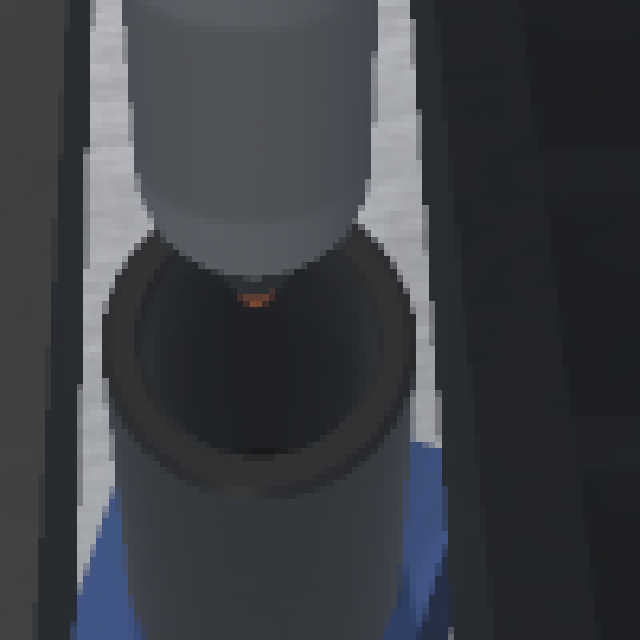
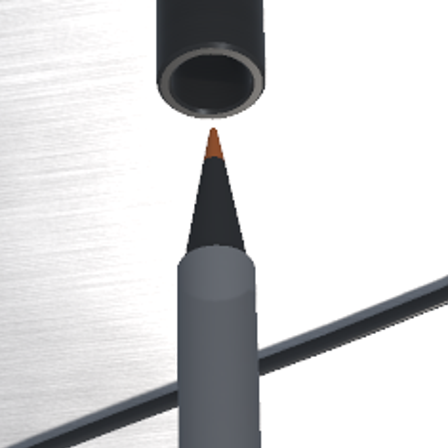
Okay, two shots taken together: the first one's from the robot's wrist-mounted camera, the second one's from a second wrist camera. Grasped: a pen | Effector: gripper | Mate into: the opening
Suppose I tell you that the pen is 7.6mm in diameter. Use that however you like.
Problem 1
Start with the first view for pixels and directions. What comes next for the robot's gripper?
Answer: It's lined up and straight, so slide it straight in.
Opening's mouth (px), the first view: (259, 340)
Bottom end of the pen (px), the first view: (255, 297)
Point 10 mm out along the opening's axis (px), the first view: (257, 268)
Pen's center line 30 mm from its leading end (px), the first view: (250, 50)
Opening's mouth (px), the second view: (211, 84)
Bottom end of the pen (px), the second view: (213, 130)
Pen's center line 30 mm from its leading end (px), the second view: (218, 376)
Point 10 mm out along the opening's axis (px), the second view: (213, 160)
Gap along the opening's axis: 6.1 mm
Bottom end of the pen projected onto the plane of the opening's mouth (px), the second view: (212, 84)
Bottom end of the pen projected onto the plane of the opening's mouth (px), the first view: (256, 340)
